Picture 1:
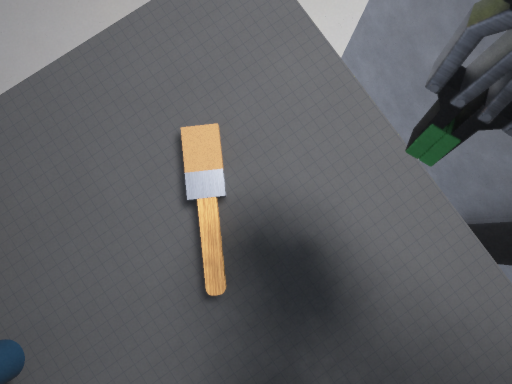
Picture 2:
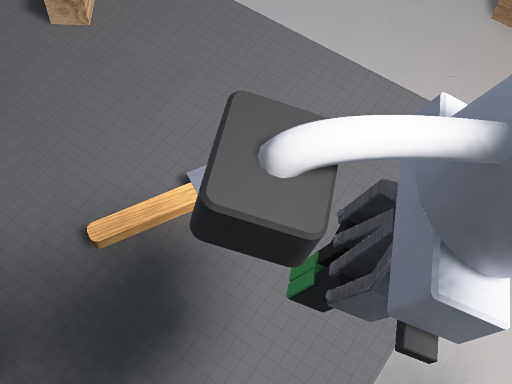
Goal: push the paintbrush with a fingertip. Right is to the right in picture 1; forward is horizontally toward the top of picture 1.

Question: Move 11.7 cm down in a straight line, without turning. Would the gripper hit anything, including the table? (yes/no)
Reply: no
